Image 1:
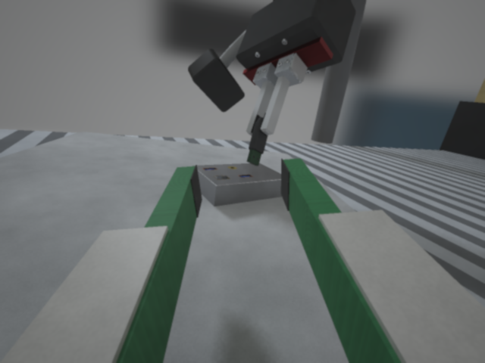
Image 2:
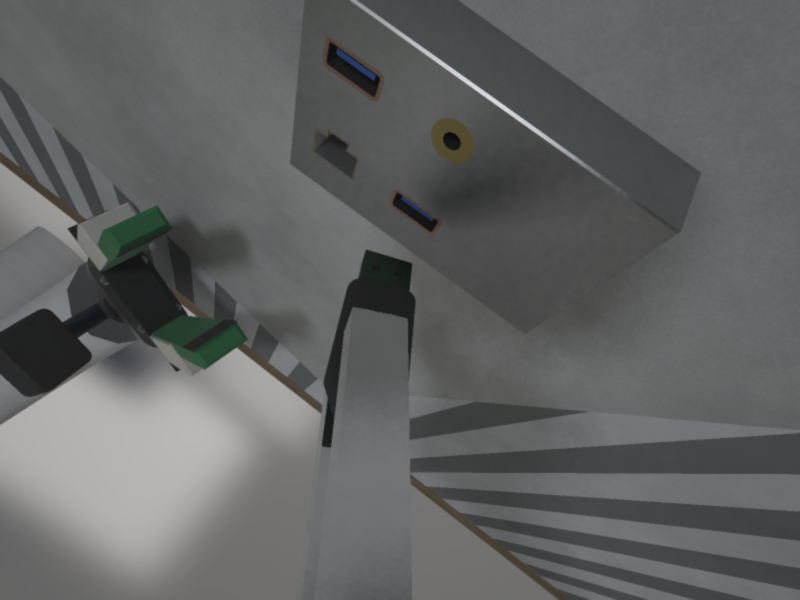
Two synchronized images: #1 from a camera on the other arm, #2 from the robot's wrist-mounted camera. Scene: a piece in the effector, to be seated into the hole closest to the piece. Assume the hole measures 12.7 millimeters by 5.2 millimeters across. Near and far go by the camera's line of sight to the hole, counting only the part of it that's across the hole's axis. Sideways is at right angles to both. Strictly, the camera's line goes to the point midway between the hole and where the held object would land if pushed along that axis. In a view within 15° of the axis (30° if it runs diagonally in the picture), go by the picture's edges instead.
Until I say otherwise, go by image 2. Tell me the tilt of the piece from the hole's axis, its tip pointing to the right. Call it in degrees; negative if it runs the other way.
-18
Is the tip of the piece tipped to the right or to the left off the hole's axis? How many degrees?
18° left
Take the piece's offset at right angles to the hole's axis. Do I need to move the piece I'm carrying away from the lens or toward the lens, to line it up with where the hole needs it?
I need to move it toward the lens.
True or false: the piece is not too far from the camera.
False
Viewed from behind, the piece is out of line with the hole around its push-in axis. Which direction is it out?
Counterclockwise
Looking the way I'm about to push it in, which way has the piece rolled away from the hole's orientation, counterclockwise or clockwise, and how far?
Counterclockwise, 5°.
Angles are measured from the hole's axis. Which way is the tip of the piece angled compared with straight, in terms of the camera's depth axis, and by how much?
Away from the camera, 22°
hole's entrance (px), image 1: (245, 176)
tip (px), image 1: (252, 163)
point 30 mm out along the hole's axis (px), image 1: (250, 144)
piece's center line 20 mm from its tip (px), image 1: (257, 143)
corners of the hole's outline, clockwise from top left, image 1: (238, 175), (249, 174), (252, 176), (241, 177)
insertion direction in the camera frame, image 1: [-0.13, 0.93, 0.34]
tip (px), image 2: (387, 262)
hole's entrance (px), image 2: (414, 212)
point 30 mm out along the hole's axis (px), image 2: (345, 294)
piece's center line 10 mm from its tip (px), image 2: (382, 289)
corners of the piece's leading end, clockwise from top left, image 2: (366, 248), (412, 262), (407, 275), (361, 261)
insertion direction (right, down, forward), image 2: [0.52, -0.70, 0.49]
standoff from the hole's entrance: 13.6 mm
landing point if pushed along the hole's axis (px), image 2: (414, 228)
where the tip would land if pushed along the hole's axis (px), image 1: (250, 177)
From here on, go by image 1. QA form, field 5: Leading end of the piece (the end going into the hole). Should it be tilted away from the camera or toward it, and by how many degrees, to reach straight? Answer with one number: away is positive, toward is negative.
28°
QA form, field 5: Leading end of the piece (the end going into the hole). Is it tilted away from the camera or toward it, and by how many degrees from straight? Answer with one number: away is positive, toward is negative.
-28°
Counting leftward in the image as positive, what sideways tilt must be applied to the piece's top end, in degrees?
6°
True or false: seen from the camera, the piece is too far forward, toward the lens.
True
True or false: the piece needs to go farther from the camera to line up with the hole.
True
